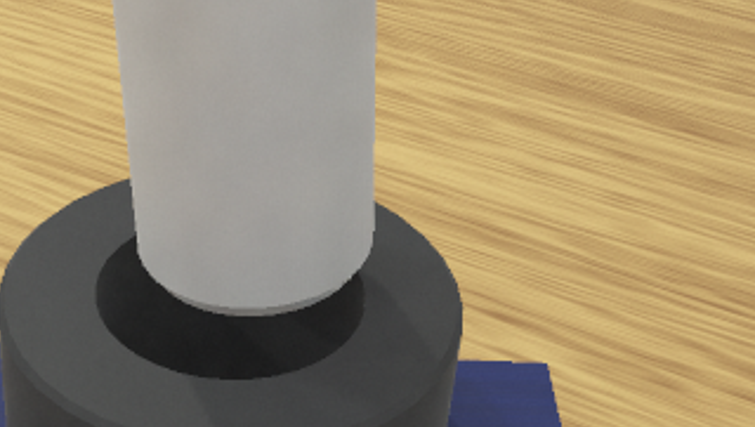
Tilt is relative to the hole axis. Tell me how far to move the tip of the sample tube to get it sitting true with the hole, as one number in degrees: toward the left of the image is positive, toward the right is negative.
4.6°
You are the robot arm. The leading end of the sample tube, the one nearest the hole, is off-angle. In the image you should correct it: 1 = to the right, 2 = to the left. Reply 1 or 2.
2
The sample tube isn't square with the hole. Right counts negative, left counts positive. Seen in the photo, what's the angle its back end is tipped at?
4.6°
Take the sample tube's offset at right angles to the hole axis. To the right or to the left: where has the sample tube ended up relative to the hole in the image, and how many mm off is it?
To the right, 1.3 mm
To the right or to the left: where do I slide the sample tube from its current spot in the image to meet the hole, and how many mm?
To the left, 1.3 mm
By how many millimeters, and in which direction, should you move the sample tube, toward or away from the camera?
1.4 mm toward the camera
